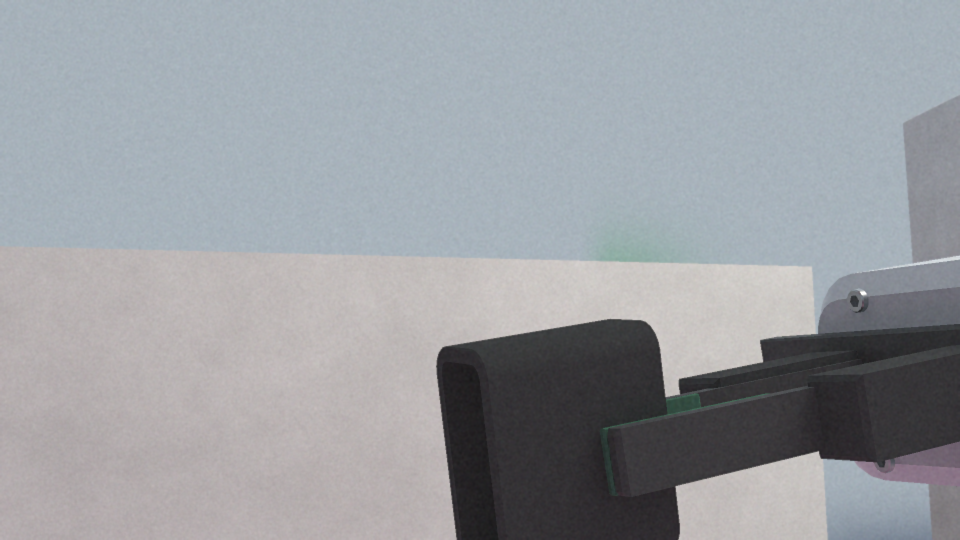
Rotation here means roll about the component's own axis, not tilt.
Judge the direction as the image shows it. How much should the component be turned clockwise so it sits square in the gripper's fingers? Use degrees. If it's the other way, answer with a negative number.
-5
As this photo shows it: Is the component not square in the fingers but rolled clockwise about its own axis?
Yes
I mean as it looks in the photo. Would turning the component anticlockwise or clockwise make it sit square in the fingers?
Anticlockwise
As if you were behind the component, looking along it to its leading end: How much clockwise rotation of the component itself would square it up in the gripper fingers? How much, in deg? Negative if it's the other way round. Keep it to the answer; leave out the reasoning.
5
